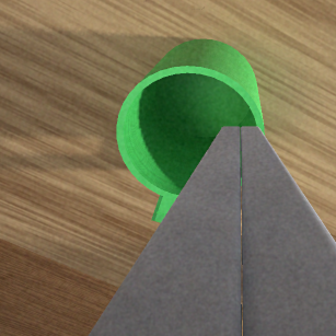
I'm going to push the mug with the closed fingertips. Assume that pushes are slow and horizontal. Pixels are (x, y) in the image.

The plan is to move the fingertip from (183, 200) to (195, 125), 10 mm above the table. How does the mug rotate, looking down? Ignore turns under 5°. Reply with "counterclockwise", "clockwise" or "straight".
straight
